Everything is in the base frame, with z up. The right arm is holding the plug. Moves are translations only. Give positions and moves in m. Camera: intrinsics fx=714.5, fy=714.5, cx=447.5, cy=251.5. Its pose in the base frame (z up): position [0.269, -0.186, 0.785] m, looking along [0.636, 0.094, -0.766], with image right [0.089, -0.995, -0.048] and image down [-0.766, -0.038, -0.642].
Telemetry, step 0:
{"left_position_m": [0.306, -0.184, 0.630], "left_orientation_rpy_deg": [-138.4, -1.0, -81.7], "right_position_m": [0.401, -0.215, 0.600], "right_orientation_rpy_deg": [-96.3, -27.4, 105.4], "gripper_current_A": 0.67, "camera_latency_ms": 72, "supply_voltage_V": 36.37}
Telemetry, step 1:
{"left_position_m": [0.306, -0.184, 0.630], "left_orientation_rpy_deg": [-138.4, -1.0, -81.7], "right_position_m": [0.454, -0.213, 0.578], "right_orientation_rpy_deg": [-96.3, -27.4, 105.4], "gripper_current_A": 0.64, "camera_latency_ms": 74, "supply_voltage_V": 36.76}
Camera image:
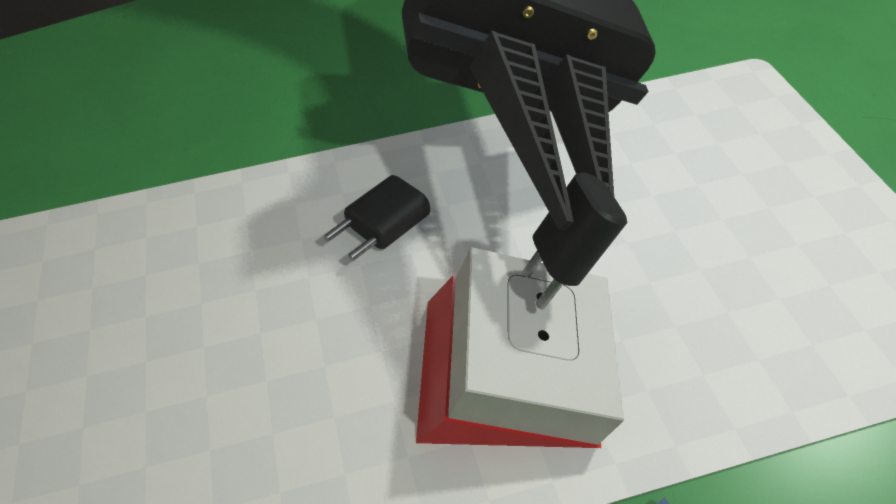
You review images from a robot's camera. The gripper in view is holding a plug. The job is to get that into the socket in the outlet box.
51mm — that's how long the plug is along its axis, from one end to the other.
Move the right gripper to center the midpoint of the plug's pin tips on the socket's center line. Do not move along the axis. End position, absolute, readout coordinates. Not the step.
[0.445, -0.219, 0.576]
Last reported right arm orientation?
[-96.3, -27.4, 105.4]
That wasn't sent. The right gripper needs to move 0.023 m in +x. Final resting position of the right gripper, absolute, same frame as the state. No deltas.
[0.477, -0.213, 0.578]
